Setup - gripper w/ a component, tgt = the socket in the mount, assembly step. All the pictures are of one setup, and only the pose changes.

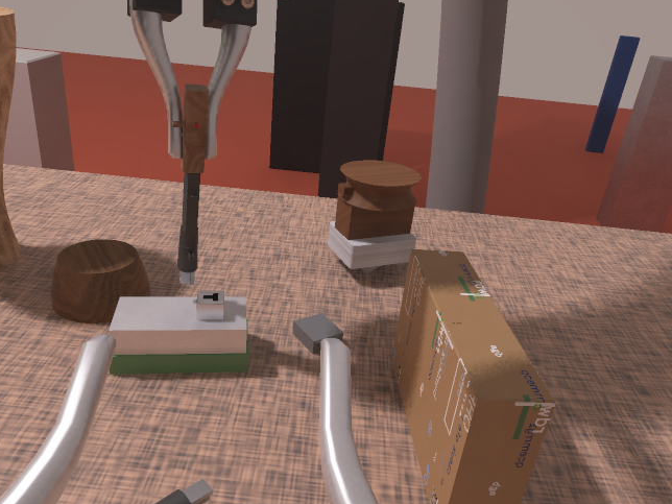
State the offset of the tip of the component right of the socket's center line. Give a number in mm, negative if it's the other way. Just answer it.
-10.8

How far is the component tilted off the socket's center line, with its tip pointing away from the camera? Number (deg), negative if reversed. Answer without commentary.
+3

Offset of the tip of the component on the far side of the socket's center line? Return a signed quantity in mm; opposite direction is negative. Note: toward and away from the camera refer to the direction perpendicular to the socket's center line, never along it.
+13.0

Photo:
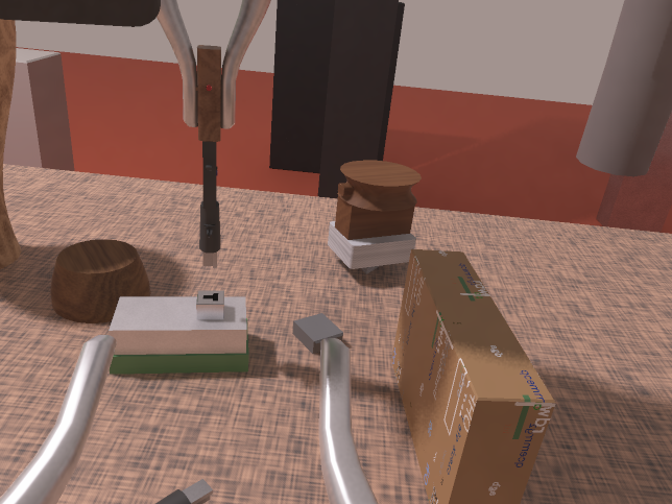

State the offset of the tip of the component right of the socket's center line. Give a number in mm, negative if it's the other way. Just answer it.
-0.2

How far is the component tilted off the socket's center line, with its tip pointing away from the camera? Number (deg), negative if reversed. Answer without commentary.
0

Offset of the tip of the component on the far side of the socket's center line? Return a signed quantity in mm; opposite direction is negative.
0.0

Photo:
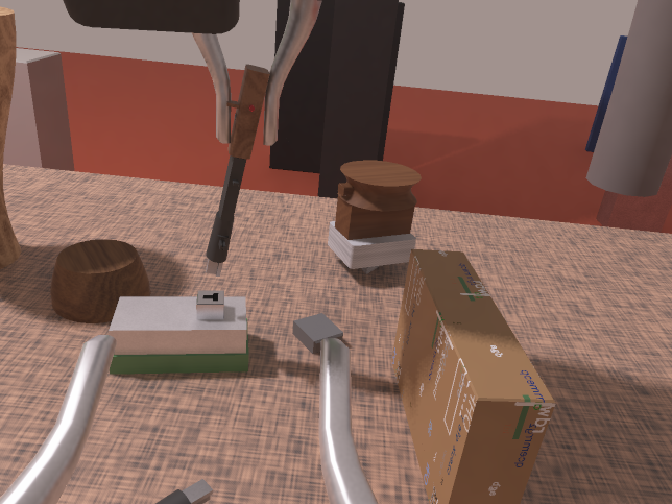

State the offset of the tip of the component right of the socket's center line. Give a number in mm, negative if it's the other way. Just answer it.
+0.9

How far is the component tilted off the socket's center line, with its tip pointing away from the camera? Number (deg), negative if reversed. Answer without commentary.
+3

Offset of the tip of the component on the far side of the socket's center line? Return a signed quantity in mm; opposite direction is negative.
+0.9

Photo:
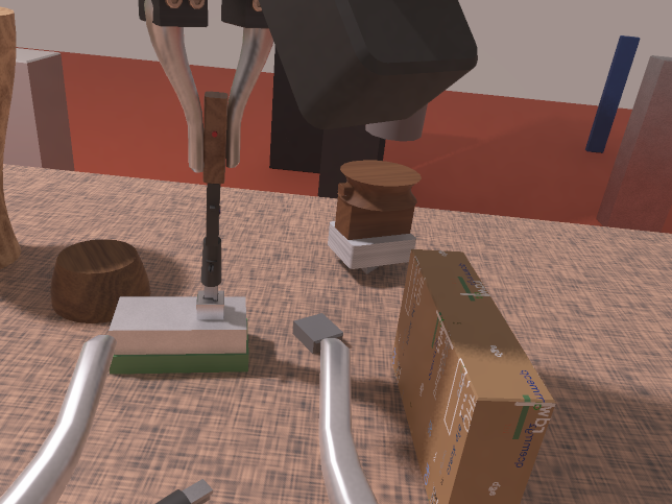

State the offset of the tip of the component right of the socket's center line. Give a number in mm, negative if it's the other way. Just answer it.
+0.1

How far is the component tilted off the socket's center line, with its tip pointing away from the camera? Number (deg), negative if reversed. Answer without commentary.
+2

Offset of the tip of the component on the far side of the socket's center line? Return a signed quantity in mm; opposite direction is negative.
-0.2

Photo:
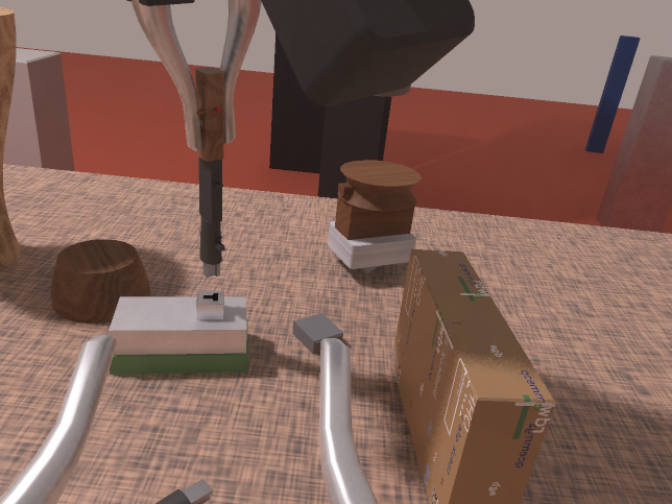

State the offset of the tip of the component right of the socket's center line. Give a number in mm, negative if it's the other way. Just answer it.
+0.2

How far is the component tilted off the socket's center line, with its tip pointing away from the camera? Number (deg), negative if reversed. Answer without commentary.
+3

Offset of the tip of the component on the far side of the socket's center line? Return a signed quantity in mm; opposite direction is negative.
+5.5

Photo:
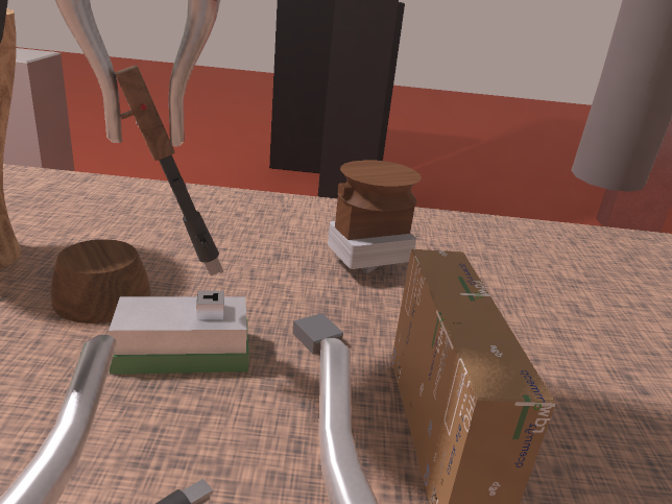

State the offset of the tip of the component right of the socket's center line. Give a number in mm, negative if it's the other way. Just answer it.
+2.5

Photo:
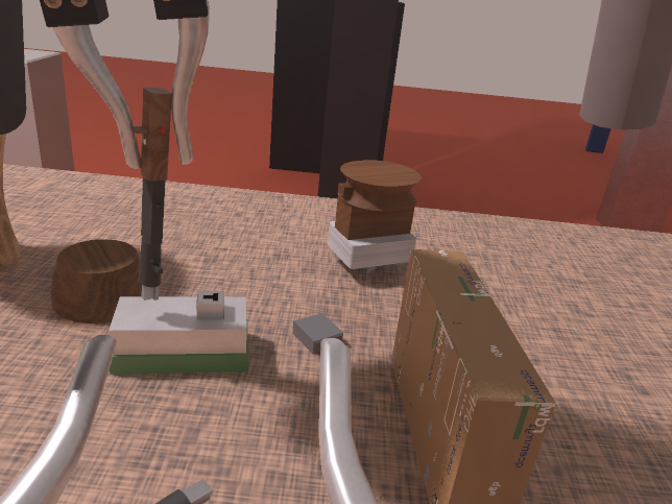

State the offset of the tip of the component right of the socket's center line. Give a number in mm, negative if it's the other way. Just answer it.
-26.8
